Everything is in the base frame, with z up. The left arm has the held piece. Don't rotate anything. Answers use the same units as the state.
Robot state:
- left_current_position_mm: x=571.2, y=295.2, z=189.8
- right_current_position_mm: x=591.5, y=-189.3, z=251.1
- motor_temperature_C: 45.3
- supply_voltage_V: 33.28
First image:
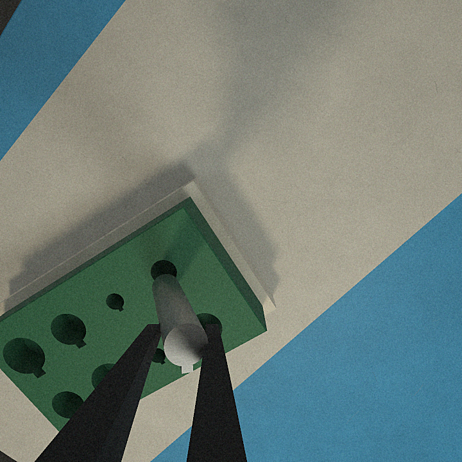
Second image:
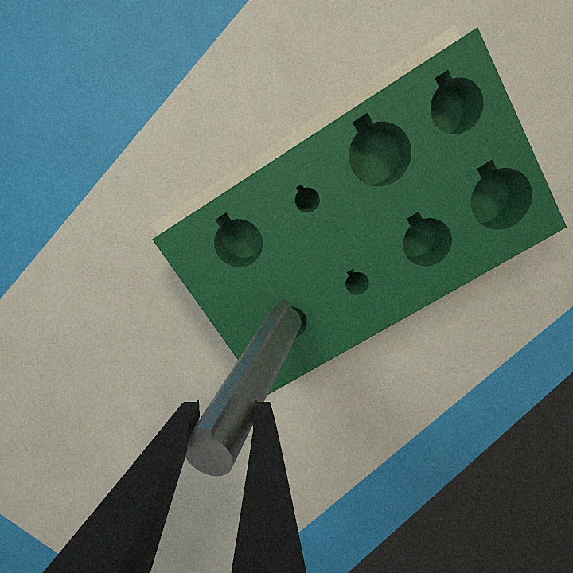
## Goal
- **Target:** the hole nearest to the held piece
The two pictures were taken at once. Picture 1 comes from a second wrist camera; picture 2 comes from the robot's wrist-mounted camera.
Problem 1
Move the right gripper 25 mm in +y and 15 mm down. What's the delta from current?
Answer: x=0.0, y=25.0, z=-15.0
